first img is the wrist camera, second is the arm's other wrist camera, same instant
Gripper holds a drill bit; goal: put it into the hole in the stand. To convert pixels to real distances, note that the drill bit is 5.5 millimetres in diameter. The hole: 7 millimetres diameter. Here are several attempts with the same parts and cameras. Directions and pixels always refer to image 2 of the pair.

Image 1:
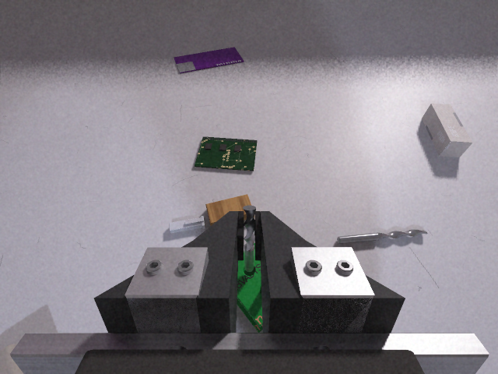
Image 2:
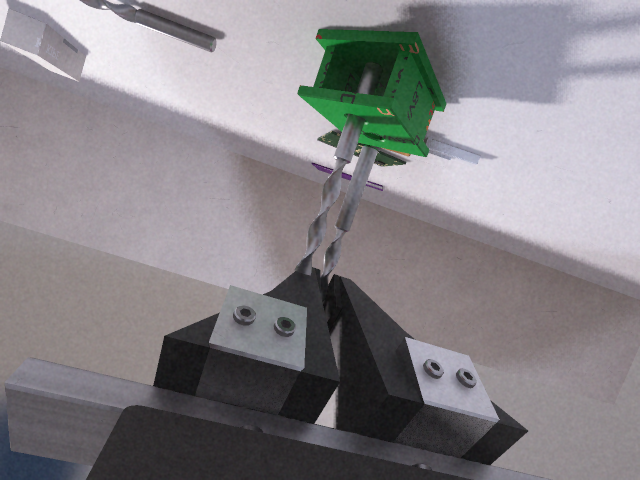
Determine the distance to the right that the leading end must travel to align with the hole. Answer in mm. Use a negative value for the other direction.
0

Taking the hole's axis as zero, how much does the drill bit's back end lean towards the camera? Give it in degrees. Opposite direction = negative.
0

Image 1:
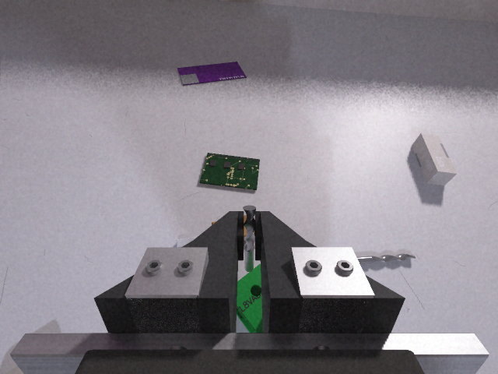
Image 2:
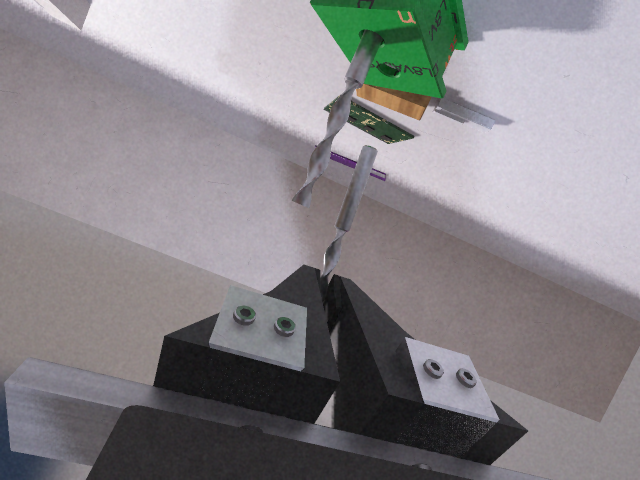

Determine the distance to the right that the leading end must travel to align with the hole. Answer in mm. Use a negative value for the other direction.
-5

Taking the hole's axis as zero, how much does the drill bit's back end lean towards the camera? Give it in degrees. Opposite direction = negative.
-1

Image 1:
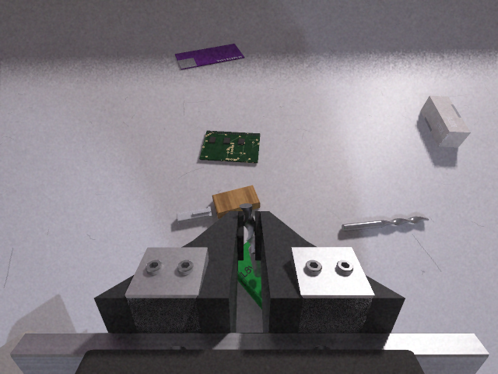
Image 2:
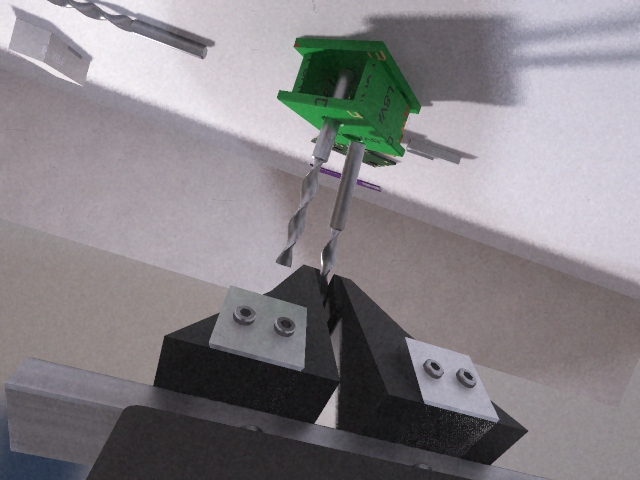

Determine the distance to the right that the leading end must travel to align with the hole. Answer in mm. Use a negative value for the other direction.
-2

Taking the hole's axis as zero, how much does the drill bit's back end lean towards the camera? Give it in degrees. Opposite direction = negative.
-5

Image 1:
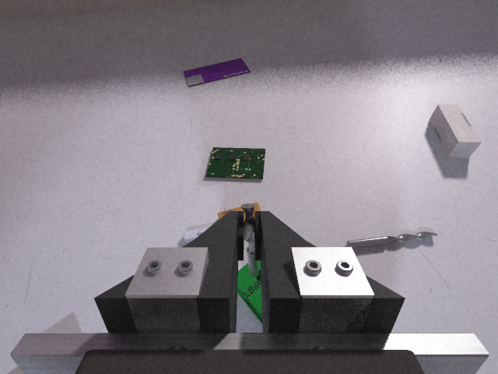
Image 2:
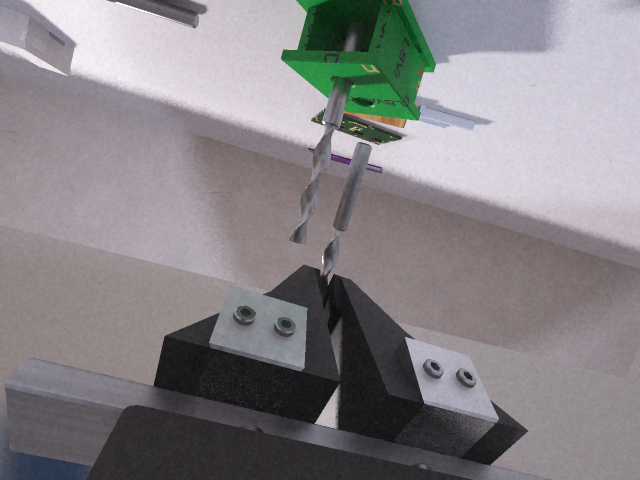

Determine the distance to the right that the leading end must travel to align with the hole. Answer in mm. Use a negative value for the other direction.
-4

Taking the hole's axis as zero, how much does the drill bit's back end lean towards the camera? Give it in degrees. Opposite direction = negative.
-2

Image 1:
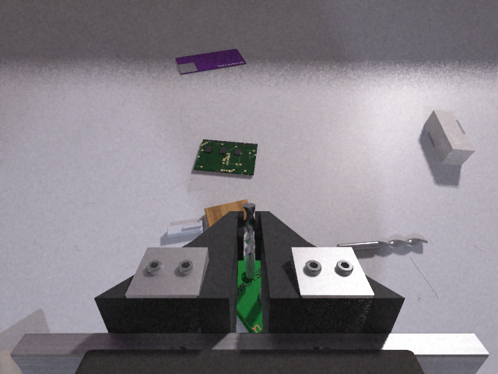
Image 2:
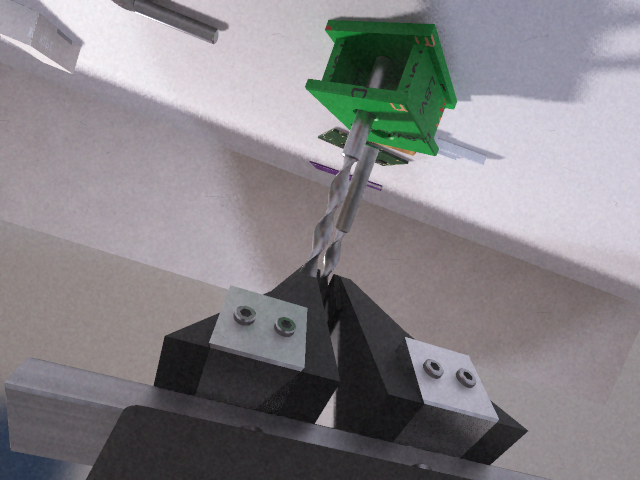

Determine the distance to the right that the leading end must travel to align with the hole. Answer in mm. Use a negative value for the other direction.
2

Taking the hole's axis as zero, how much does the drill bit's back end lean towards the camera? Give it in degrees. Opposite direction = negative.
-5
